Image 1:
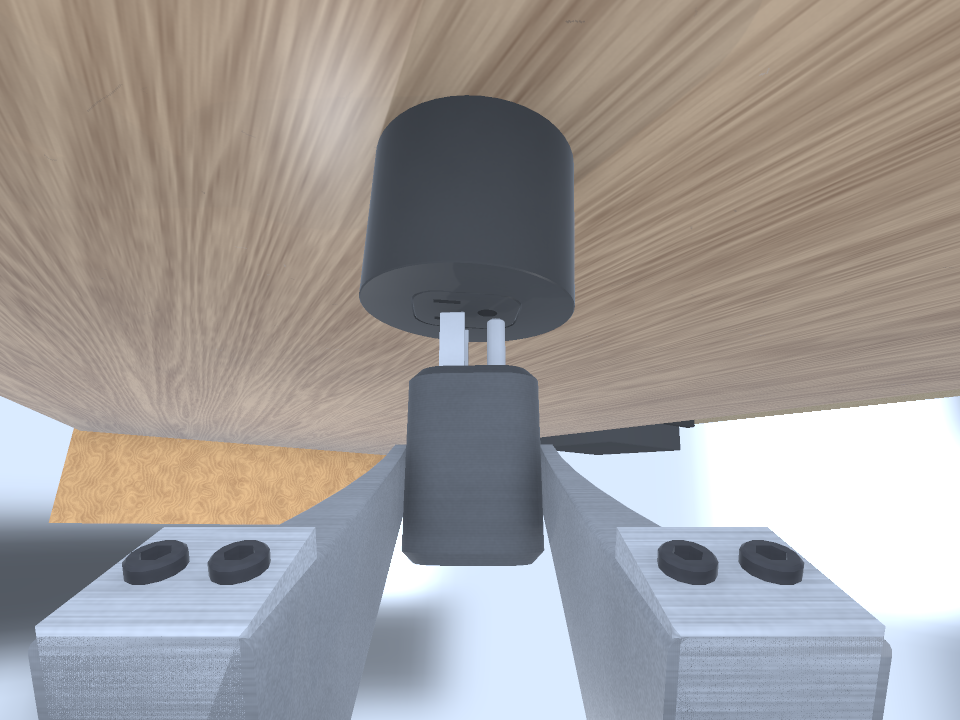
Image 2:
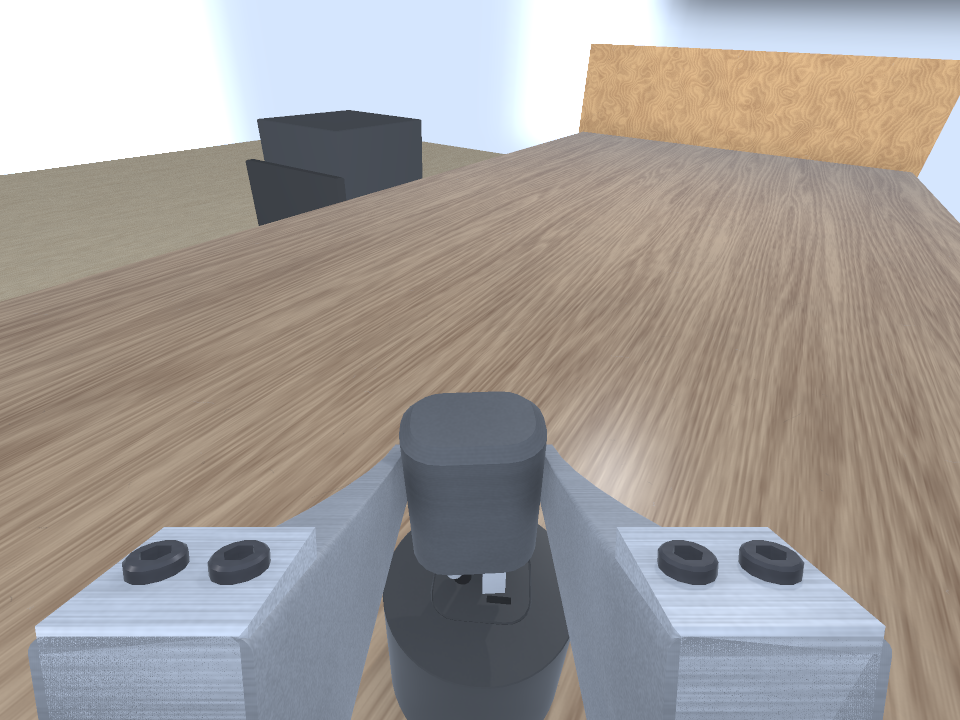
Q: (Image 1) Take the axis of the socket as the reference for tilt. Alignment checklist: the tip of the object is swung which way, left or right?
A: left
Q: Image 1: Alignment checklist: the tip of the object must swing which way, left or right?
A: right
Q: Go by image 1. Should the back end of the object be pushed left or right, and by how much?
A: Left, 3°
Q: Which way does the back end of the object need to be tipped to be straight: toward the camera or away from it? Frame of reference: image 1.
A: The back end needs to be tipped away from the camera.
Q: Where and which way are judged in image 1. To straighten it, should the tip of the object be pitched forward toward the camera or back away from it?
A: The tip should be pitched forward toward the camera.
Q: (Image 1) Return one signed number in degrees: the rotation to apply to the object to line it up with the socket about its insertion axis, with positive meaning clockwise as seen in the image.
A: 7
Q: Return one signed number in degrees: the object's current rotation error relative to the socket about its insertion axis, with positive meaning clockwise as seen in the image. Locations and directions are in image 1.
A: -7
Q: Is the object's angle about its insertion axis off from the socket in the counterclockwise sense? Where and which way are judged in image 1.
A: Yes.
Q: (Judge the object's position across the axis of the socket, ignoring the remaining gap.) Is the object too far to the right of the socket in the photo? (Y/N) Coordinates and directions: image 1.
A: Y
